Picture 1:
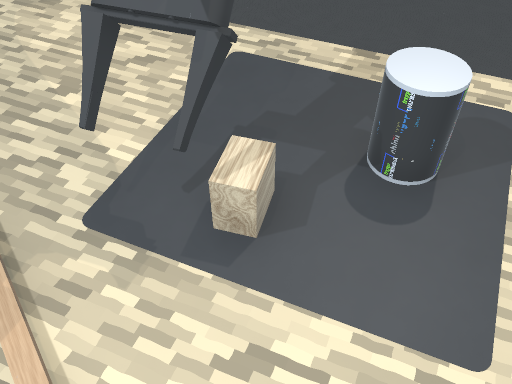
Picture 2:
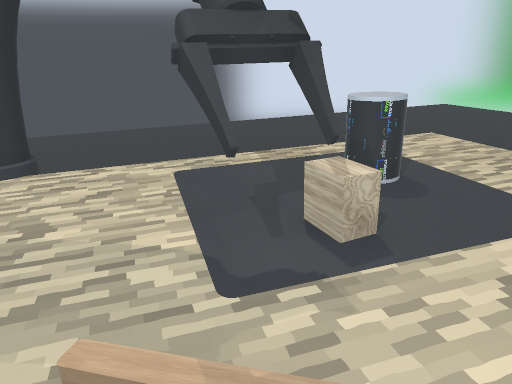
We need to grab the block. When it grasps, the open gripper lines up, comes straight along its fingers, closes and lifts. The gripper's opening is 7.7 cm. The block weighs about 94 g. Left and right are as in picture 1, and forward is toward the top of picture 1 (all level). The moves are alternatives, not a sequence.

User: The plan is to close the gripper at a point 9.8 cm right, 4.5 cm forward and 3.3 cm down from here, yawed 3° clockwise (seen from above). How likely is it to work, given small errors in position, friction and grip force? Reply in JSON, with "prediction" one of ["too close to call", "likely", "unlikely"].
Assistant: {"prediction": "unlikely"}

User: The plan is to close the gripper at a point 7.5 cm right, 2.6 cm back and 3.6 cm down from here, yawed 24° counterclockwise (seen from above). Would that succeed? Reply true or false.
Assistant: false

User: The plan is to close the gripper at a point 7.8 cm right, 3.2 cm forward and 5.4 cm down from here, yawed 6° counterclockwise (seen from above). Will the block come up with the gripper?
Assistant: Yes.
